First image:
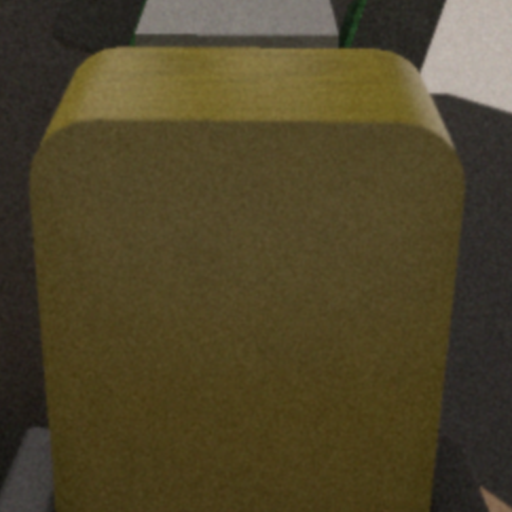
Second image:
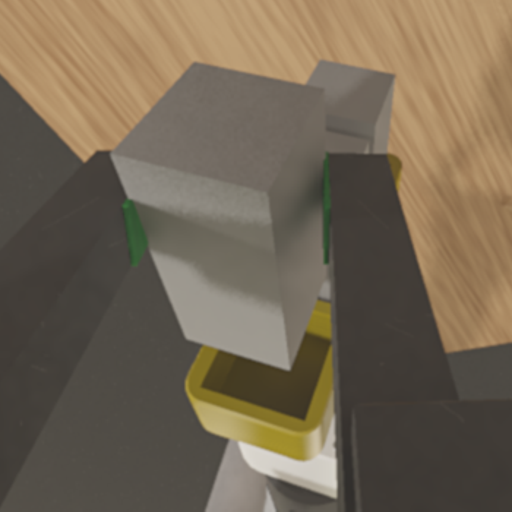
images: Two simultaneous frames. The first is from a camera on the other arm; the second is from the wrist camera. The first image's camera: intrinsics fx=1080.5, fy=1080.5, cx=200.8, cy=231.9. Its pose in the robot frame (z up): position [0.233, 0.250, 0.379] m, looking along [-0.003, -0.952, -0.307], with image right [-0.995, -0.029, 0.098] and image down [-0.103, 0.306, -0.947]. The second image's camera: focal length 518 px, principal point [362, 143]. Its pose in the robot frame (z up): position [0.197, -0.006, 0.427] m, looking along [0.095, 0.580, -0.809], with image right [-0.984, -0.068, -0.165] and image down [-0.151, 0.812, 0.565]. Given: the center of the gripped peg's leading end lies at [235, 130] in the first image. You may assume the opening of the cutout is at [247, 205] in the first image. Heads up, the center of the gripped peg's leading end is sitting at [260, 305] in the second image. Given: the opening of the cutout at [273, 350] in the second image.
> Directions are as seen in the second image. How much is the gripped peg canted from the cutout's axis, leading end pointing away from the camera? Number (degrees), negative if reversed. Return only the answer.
0

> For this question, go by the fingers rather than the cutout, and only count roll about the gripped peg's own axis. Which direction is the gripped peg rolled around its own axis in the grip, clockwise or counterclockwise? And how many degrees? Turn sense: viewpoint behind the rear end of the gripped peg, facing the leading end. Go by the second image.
19° clockwise

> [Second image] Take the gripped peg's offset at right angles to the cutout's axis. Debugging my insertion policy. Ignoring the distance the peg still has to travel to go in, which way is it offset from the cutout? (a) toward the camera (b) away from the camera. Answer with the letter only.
b
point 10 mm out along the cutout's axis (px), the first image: [247, 172]
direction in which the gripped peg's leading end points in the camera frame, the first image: [-0.04, 0.44, -0.90]
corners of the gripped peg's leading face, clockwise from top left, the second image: [235, 250], [326, 274], [289, 370], [186, 338]
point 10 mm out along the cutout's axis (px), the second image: [270, 334]
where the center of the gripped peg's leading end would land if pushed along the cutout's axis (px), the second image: [268, 348]
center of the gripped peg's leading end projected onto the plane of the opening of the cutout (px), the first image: [232, 206]

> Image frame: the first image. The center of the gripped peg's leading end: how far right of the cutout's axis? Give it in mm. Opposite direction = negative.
-1.7

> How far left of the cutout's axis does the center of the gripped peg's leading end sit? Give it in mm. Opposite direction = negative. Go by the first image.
1.7

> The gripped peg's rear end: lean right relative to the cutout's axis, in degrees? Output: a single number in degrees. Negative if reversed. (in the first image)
0
